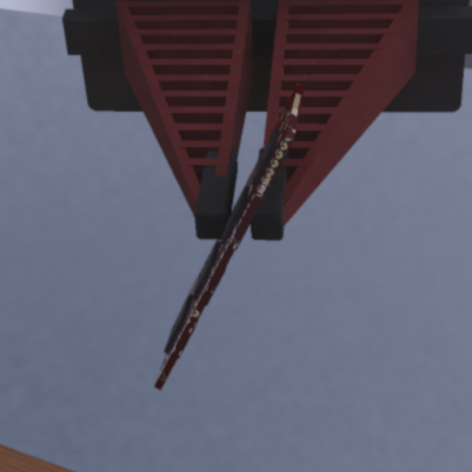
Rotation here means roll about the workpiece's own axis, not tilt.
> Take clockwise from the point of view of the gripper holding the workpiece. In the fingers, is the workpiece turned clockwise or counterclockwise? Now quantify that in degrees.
counterclockwise, 27°
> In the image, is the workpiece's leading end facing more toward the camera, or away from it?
toward
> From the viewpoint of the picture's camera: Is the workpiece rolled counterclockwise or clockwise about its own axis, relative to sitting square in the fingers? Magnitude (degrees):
clockwise, 27°
